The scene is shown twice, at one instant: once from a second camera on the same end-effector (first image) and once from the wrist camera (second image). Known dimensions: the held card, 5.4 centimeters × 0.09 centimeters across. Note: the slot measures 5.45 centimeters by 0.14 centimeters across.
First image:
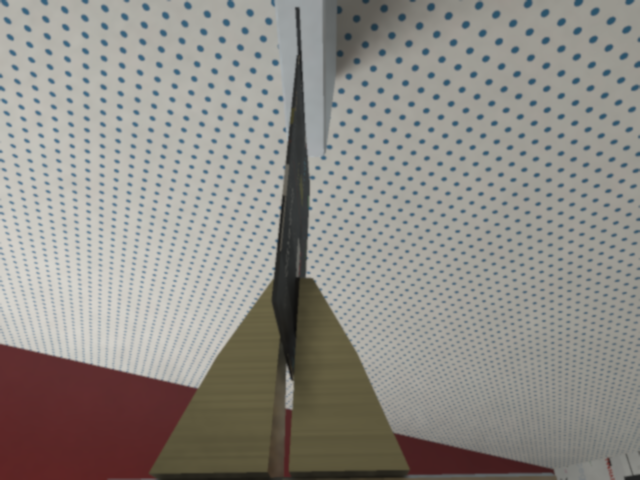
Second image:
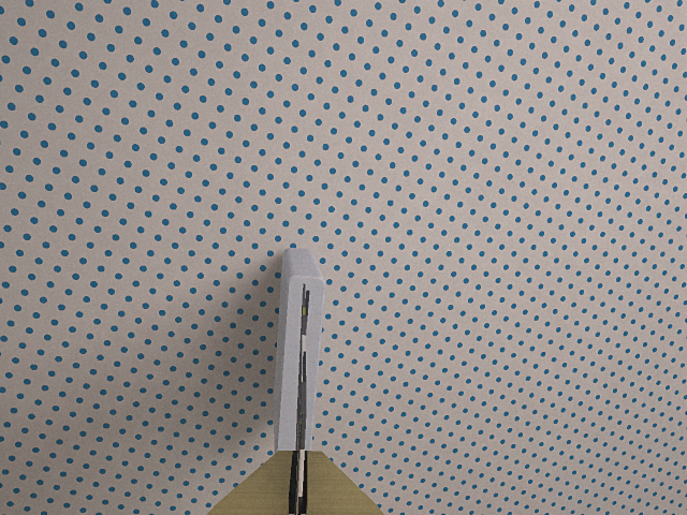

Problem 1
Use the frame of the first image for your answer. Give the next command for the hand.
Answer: Tilt the held card's back end 4° left, pivoting on its leading end. Move the held card 4 mm left and 7 mm towards the camera. Then slide it straight in.
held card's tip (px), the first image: (304, 128)
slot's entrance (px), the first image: (301, 86)
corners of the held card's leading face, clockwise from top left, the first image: (296, 59), (299, 59), (310, 182), (307, 182)
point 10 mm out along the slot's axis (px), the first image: (298, 102)
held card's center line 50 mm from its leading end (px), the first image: (296, 239)
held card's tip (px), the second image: (300, 351)
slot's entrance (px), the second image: (303, 352)
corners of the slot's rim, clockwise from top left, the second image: (306, 292), (309, 292), (300, 409), (297, 409)
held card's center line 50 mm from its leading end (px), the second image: (299, 428)
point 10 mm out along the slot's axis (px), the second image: (304, 363)
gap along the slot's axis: 15 mm
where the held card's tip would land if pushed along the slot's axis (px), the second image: (298, 336)
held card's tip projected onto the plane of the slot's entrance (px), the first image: (308, 104)
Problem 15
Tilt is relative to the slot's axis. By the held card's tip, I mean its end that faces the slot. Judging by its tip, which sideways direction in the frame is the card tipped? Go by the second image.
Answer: Right
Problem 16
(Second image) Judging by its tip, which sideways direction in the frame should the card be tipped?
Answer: Left
